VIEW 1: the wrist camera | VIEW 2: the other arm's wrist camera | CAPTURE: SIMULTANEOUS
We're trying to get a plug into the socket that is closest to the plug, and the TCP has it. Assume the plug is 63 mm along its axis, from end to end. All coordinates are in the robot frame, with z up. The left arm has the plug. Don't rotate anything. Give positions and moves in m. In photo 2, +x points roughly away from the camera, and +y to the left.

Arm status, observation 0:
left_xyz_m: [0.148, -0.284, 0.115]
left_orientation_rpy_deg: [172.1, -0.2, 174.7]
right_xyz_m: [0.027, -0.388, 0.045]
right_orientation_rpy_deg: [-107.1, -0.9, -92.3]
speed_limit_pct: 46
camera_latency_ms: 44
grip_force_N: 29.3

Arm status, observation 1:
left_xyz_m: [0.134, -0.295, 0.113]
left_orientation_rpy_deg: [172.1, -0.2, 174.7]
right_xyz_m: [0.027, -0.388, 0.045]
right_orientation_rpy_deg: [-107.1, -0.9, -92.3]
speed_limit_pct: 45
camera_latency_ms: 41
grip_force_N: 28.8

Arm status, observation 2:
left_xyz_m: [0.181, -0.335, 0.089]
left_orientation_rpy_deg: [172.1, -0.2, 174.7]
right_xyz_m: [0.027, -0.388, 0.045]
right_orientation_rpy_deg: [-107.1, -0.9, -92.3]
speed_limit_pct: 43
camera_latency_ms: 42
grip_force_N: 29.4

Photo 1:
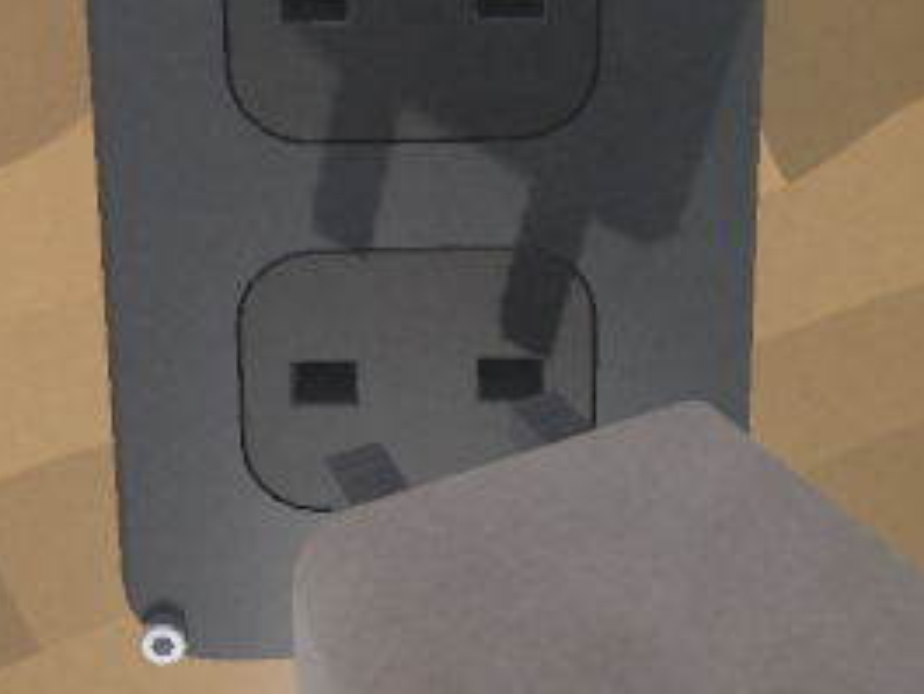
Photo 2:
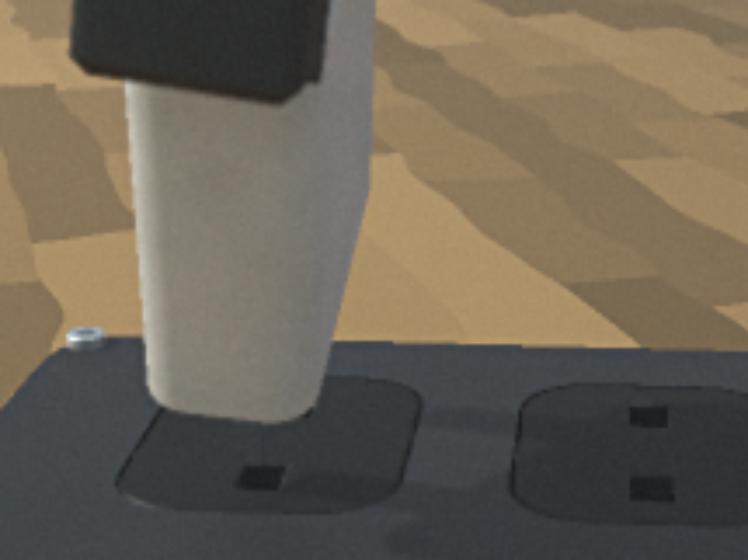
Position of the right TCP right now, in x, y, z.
[0.027, -0.388, 0.045]
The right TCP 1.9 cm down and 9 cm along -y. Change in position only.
[0.000, -0.090, -0.019]
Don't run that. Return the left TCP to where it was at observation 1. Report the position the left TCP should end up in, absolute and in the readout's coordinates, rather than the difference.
[0.134, -0.295, 0.113]
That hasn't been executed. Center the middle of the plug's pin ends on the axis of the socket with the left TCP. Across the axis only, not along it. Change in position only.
[0.002, -0.001, 0.000]
